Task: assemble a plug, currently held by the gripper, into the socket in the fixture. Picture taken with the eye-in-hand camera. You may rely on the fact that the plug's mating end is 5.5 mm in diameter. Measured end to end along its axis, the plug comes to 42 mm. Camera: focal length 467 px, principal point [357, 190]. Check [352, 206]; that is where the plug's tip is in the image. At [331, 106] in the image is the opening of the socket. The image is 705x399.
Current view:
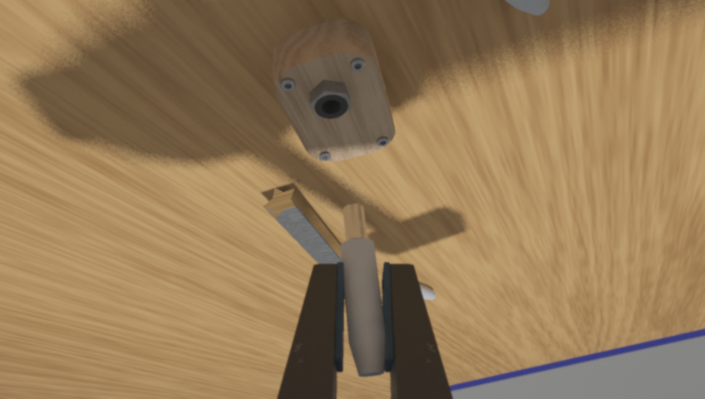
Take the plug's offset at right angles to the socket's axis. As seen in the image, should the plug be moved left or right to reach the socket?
Left

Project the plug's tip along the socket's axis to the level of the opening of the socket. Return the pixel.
[338, 106]

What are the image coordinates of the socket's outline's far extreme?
[332, 113]

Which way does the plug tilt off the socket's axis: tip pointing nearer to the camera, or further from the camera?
nearer

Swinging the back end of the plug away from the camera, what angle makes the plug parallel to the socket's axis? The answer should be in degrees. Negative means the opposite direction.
-4

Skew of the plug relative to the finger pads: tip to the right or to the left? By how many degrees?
6° left

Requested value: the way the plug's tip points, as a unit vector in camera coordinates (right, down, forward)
[-0.10, -0.87, 0.49]

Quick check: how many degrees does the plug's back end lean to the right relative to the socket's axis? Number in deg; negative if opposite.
-2

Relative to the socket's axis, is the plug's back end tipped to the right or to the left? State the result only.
left

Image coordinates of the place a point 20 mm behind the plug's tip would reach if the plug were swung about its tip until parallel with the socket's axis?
[362, 277]
